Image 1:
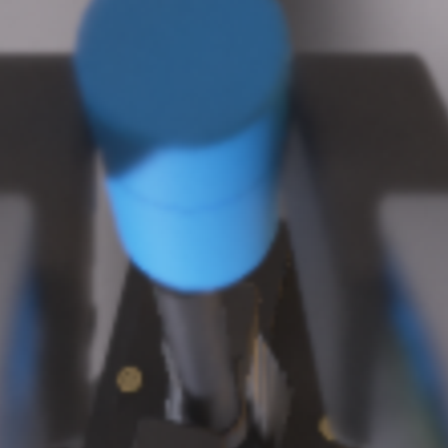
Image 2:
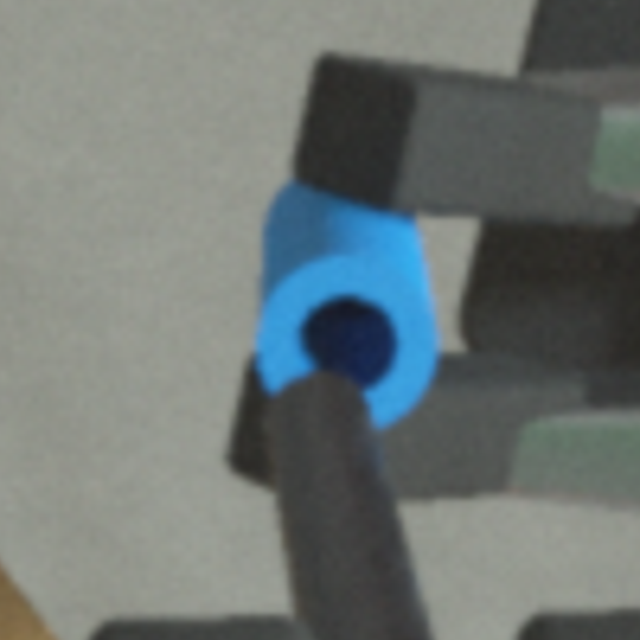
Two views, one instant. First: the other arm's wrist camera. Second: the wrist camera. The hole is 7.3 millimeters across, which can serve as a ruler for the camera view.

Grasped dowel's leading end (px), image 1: (181, 263)
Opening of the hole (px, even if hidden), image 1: (197, 210)
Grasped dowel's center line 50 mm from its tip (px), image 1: (207, 383)
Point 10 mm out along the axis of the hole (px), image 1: (200, 241)
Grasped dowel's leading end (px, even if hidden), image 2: (317, 420)
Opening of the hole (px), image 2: (347, 345)
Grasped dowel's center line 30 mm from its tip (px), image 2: (356, 602)
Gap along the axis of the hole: 30.5 mm
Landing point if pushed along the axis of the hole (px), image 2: (314, 304)
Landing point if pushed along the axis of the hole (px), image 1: (168, 176)
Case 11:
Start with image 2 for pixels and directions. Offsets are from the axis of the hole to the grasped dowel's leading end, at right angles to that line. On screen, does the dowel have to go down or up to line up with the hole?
Down
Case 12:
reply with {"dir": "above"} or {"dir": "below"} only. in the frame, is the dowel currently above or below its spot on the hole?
{"dir": "above"}
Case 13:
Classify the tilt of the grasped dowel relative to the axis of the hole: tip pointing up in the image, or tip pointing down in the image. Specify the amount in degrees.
Up, 3°
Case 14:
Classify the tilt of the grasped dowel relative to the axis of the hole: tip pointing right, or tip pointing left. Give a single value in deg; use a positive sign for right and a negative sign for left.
-4
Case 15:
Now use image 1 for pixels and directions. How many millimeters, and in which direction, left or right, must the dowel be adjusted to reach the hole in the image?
2.0 mm, right
